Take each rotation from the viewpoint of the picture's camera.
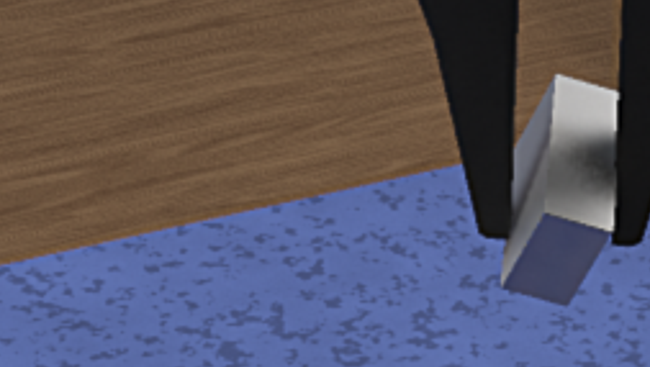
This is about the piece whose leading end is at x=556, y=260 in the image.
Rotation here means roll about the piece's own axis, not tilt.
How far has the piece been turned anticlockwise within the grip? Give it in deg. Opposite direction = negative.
-19.7

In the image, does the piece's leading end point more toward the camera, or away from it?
Toward

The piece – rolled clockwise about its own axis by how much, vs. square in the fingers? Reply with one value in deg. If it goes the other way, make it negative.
19.7
